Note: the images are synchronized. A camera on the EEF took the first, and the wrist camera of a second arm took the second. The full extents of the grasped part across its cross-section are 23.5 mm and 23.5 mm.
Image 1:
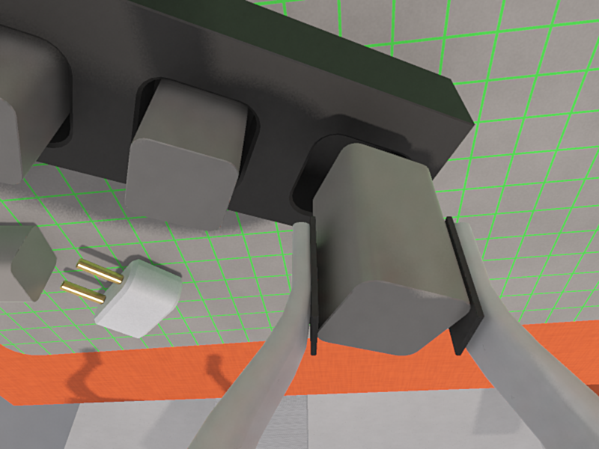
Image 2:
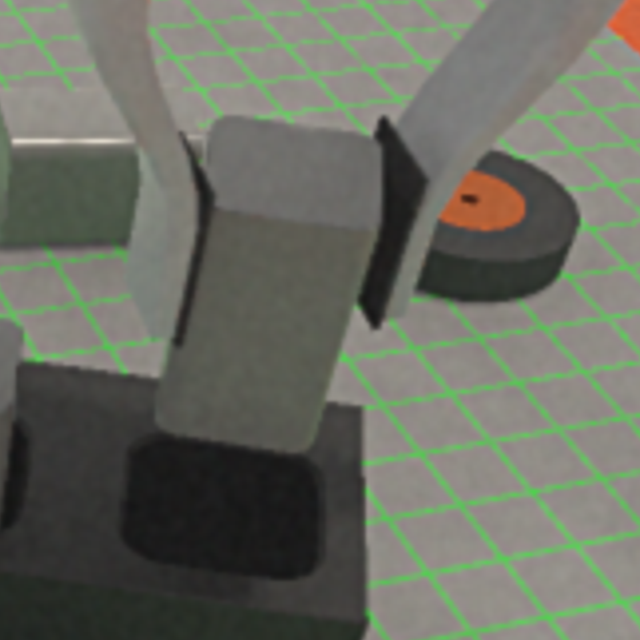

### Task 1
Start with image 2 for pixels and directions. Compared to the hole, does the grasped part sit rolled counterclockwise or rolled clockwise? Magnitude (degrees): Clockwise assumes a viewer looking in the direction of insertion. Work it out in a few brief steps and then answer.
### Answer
Across its tip, its midline runs from [158, 381] to [314, 406]
Matched to the hole, that would run from [158, 382] to [314, 405]
So it's rolled about 1° clockwise
=> 1 deg clockwise
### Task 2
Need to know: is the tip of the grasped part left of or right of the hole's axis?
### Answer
left
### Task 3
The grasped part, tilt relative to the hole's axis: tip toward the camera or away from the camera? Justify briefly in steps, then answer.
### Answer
If it were straight, the grasped part would be seen about 54° from end-on
It's seen about 52° from end-on
Its tail end leans 54 - 52 = 2° toward the camera, so its tip points away from the camera
=> away
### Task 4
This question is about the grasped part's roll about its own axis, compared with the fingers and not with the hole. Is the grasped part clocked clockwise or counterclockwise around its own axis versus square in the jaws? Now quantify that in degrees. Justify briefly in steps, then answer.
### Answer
Across its tip, its midline runs from [158, 381] to [314, 406]
Square in the fingers, that would run from [161, 400] to [310, 387]
So it's rolled about 22° clockwise
=> 22 deg clockwise
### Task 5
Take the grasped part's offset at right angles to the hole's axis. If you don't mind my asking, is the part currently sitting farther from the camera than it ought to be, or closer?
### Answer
farther
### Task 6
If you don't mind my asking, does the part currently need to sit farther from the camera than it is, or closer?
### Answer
closer
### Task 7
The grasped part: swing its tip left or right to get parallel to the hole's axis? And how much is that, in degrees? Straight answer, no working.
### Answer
1 deg right
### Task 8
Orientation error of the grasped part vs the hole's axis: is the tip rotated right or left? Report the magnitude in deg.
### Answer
1 deg left
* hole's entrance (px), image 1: [350, 186]
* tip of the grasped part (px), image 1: [369, 188]
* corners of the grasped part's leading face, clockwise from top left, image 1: [347, 138], [435, 168], [386, 228], [308, 206]
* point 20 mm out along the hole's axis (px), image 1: [356, 236]
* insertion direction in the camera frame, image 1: [-0.01, -0.71, 0.70]
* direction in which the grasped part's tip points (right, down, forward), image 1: [0.00, -0.74, 0.67]
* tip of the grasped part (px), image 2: [236, 393]
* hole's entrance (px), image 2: [222, 503]
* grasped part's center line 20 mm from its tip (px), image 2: [264, 283]
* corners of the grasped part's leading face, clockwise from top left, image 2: [165, 334], [316, 357], [312, 457], [152, 432]
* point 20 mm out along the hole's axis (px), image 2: [249, 397]
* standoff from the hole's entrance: 12.7 mm
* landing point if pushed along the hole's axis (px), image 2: [220, 459]
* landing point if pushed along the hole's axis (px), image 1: [363, 158]
